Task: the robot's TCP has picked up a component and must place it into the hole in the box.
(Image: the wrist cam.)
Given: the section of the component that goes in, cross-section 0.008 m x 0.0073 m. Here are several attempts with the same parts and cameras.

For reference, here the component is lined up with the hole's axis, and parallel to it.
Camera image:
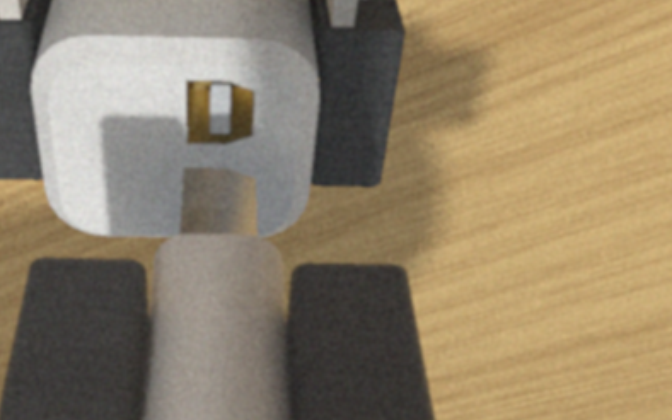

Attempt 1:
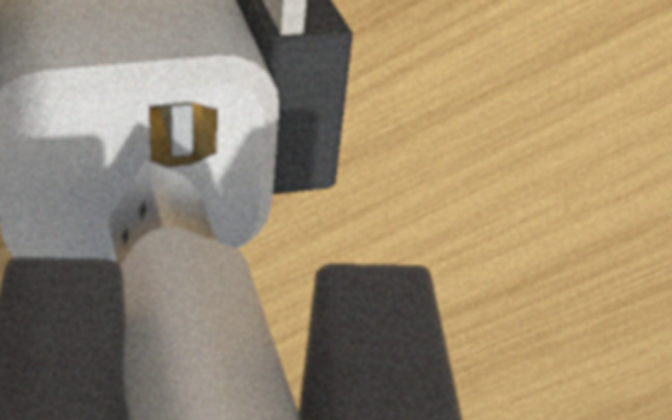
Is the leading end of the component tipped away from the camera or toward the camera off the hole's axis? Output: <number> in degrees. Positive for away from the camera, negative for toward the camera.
0
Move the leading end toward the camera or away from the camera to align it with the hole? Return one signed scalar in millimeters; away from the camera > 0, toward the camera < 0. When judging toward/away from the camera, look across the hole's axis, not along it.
1

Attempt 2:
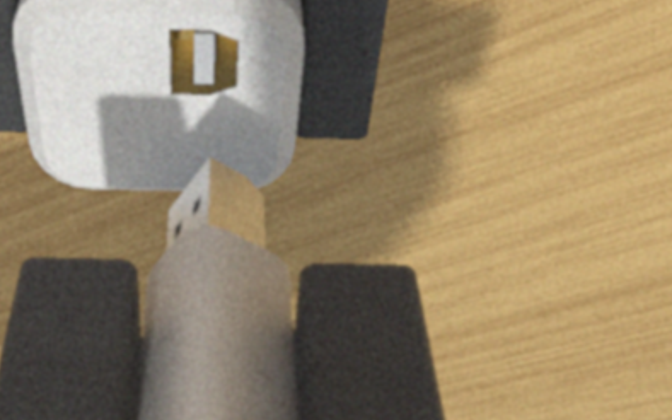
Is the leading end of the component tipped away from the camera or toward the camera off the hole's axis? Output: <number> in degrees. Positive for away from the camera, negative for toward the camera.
2
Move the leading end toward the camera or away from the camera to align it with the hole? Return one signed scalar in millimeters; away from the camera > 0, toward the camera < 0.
-4

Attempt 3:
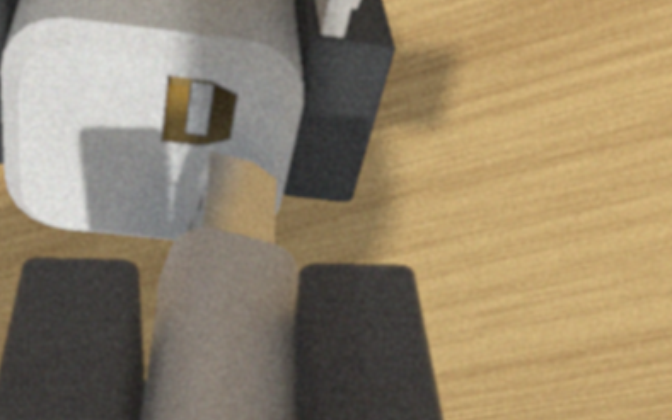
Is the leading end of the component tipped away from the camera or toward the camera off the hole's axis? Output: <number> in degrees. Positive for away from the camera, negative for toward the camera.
-4
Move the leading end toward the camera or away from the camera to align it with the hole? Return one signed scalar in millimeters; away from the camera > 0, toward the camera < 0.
-1

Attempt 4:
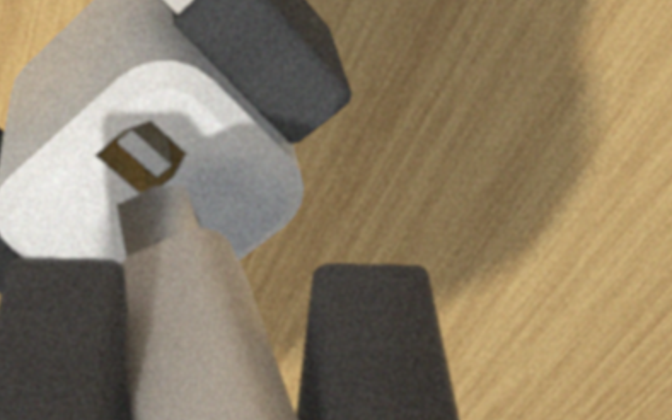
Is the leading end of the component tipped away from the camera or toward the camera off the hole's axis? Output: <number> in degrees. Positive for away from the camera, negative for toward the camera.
4
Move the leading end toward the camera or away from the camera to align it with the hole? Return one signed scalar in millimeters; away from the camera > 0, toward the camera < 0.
0
